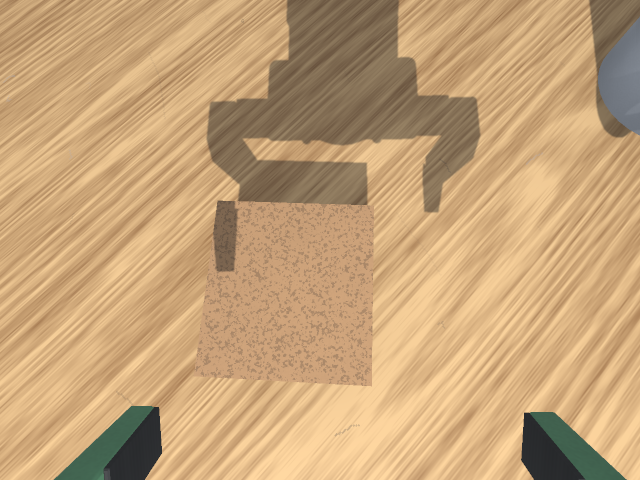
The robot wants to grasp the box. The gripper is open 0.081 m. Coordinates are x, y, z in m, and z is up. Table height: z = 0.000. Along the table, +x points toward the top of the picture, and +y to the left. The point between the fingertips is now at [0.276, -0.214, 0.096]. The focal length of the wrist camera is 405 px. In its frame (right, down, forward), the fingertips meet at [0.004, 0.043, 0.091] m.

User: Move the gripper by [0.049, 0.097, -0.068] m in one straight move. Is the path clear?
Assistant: No.

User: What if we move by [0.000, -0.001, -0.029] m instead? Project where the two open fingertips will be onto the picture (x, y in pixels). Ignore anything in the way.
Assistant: [204, 415] and [481, 419]
